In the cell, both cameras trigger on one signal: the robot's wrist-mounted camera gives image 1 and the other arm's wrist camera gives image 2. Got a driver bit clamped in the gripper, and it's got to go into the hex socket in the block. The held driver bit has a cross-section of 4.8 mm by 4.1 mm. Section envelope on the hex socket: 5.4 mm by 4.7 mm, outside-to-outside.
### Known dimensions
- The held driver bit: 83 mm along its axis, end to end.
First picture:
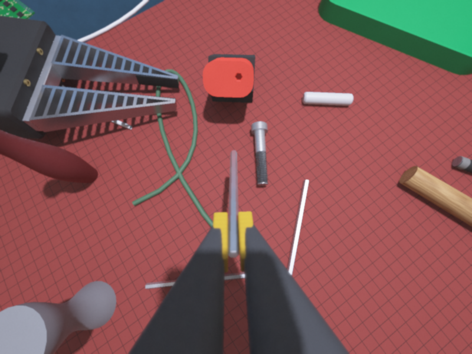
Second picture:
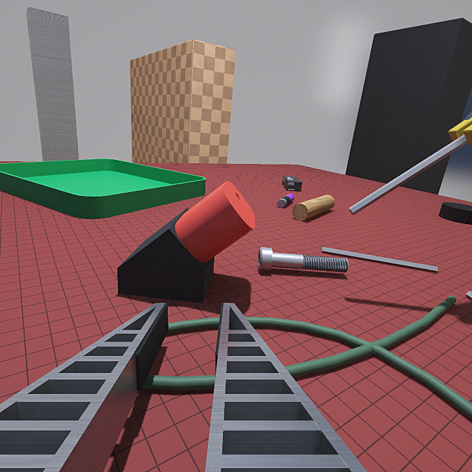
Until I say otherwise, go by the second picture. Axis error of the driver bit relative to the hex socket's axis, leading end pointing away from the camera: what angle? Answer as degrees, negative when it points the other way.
-5

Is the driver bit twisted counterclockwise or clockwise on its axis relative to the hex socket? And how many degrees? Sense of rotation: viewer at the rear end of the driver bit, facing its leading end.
Hard to tell from this view: somewhere between 22° clockwise and 16° counterclockwise. A closer look or another angle would help.

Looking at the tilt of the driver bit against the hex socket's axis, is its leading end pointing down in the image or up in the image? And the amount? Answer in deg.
up, 1°

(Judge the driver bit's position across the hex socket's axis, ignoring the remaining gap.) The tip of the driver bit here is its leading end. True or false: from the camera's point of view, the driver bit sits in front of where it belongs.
False

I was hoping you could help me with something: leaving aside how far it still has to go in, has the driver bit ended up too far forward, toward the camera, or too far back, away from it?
back
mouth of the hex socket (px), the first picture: (238, 77)
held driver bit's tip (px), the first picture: (233, 152)
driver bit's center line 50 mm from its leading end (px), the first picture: (233, 199)
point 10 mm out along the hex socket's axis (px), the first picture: (237, 79)
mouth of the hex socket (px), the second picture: (238, 197)
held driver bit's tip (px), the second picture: (350, 211)
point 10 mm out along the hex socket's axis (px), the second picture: (253, 186)
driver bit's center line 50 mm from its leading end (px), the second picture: (435, 158)
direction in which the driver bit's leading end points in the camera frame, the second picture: [-0.82, 0.55, 0.17]
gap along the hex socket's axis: 44.3 mm
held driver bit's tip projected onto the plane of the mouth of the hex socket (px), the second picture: (283, 255)
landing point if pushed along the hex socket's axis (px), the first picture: (237, 130)

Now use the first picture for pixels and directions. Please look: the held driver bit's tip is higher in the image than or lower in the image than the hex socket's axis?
lower

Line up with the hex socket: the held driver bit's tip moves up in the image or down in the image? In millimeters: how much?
up, 43.2 mm
